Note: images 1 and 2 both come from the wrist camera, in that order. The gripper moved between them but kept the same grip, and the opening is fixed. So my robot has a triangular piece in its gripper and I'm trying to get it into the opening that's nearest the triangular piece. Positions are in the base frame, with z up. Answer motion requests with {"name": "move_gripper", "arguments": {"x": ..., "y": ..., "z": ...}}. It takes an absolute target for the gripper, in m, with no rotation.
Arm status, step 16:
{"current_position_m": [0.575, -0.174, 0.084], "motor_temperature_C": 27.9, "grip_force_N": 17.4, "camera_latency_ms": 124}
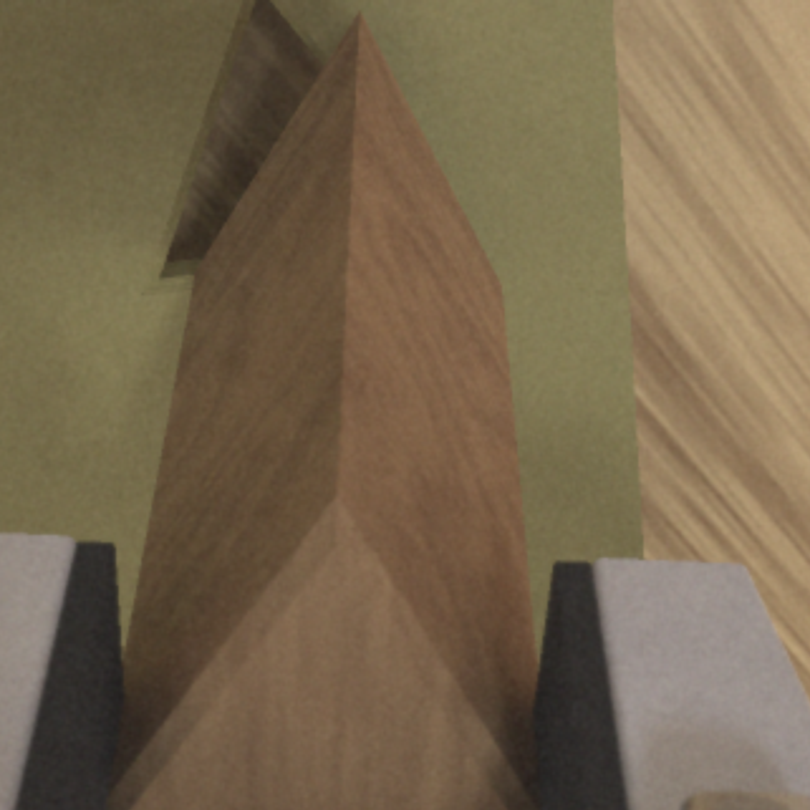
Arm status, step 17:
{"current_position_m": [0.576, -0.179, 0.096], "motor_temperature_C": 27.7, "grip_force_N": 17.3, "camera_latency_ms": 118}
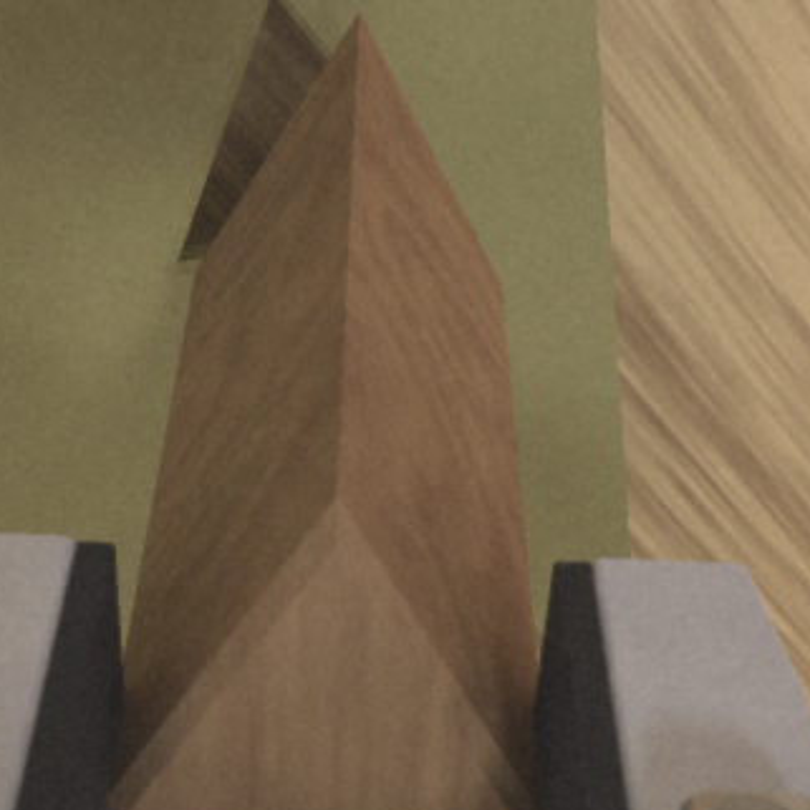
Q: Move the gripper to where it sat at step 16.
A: {"name": "move_gripper", "arguments": {"x": 0.575, "y": -0.174, "z": 0.084}}

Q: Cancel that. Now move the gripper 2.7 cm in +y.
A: {"name": "move_gripper", "arguments": {"x": 0.576, "y": -0.152, "z": 0.096}}

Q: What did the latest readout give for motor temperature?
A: 27.7 C
